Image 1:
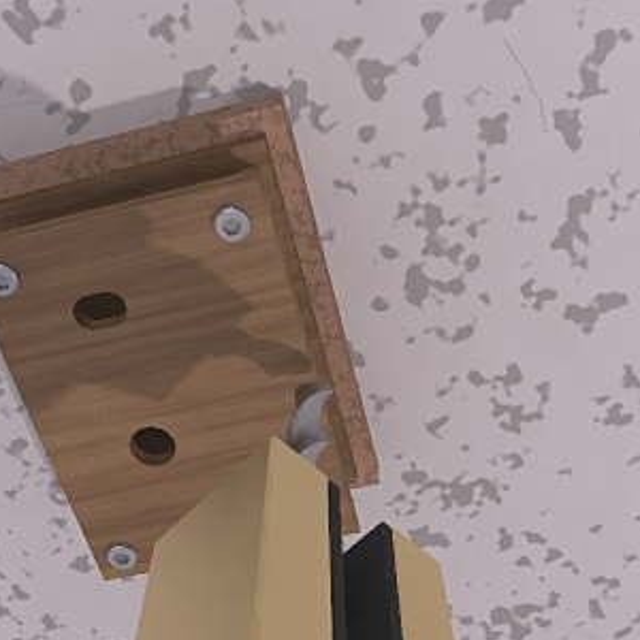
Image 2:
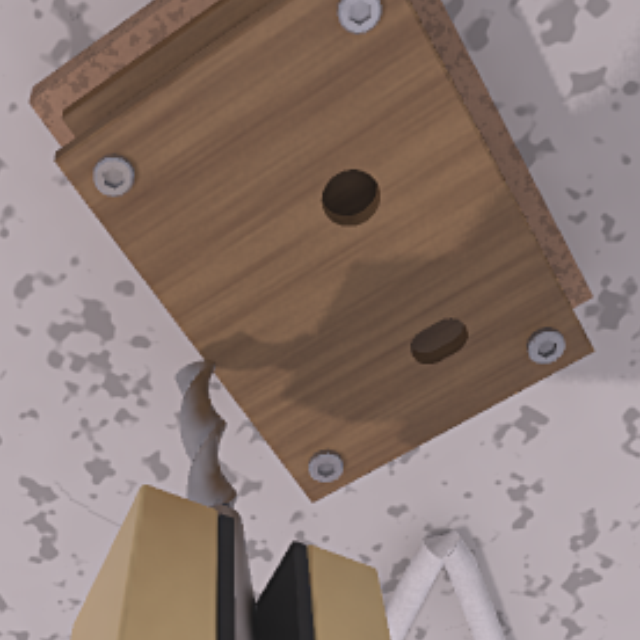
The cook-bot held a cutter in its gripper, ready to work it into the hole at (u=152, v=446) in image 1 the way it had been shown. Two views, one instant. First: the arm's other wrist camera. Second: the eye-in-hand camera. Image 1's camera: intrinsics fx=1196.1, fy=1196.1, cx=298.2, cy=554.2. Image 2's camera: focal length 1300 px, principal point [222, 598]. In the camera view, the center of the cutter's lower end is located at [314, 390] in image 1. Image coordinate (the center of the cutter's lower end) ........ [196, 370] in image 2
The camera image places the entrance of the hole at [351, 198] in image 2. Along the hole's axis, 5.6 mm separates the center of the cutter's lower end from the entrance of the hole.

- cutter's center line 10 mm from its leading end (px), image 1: [309, 422]
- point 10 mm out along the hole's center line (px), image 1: [145, 480]
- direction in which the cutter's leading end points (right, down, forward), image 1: [0.07, -0.58, 0.81]
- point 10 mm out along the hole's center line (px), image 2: [359, 230]
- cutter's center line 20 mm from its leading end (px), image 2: [206, 452]
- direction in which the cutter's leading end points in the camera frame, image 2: [-0.08, -0.65, 0.76]
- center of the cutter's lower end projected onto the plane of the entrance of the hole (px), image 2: [195, 350]
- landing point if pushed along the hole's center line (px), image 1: [314, 373]

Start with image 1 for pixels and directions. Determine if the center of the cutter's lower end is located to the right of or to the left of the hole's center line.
right

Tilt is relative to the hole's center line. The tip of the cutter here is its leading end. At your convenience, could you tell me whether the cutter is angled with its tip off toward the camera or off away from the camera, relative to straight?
Away

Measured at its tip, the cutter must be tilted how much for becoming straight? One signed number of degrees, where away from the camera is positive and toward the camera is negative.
-1.7°

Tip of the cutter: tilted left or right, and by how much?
Right by 2.8°

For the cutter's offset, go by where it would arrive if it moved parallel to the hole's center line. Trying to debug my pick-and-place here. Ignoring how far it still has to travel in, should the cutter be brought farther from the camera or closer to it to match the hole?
Farther
